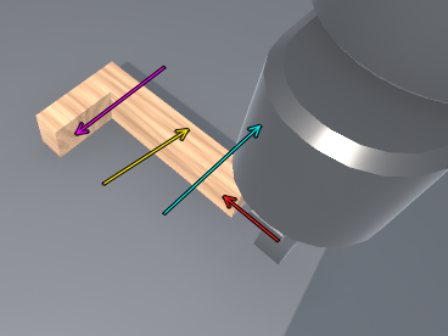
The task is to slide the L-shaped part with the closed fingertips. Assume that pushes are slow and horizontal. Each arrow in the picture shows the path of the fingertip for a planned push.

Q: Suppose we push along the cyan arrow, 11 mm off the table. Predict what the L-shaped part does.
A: It slides, and turns counterclockwise by about 45° (seen from above).
